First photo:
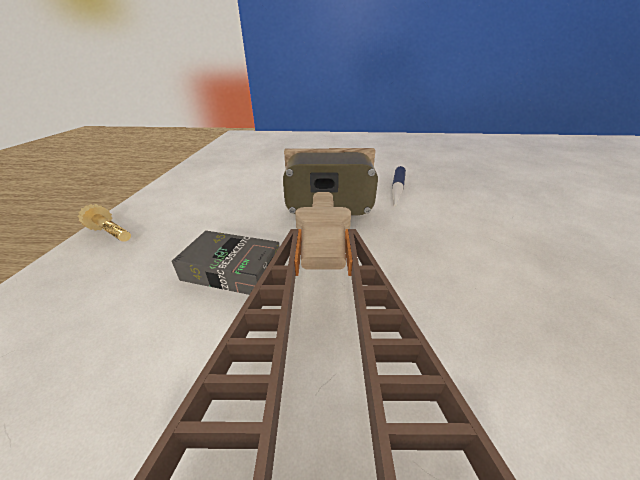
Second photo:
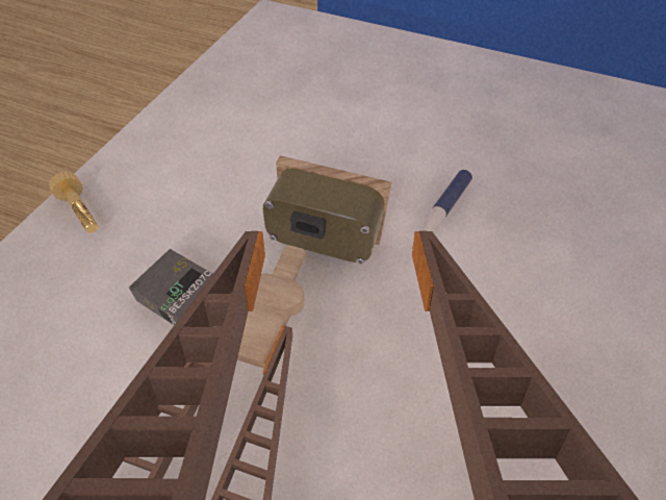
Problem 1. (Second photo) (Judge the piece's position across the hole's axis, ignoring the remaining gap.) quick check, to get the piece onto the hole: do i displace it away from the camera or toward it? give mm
toward the camera, 1.6 mm
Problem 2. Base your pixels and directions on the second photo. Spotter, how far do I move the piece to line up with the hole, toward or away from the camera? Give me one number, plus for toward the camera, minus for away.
+1.6 mm
